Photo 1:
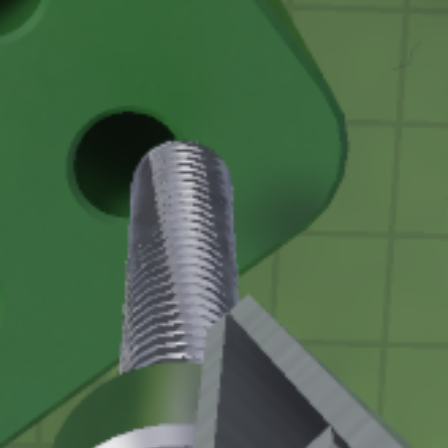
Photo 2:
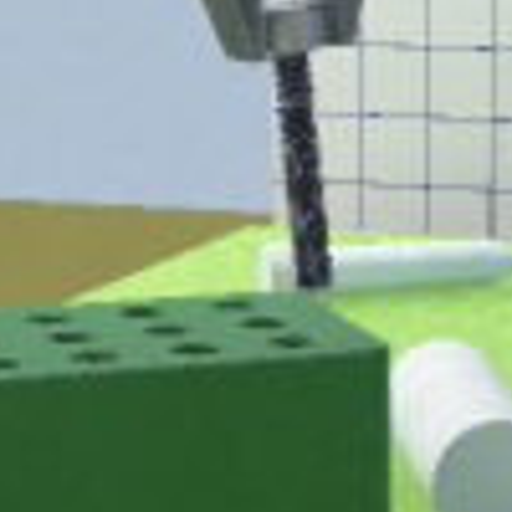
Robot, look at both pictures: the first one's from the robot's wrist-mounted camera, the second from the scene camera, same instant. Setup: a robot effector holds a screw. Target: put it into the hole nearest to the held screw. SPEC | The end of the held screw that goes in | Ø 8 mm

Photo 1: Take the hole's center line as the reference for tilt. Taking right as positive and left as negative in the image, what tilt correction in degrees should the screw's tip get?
-5°

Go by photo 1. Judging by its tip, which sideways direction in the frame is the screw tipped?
Right

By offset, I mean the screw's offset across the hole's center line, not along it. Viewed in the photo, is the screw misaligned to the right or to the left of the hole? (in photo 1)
Right

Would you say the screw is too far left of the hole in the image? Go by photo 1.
No

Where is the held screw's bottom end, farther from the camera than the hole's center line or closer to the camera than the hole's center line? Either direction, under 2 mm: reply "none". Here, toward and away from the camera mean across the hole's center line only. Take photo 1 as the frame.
none

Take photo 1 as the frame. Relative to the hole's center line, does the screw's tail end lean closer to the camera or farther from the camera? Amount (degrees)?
4 deg farther

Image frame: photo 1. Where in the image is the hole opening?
(129, 167)

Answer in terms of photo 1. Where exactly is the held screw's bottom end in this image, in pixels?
(182, 184)

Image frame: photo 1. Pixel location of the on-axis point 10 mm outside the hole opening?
(134, 203)

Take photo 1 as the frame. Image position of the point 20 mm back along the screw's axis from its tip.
(181, 292)

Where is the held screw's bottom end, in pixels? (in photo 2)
(314, 286)

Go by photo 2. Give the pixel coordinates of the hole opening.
(294, 341)

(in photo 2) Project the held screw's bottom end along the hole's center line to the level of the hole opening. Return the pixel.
(315, 341)

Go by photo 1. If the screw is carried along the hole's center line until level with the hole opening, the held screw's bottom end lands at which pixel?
(173, 147)
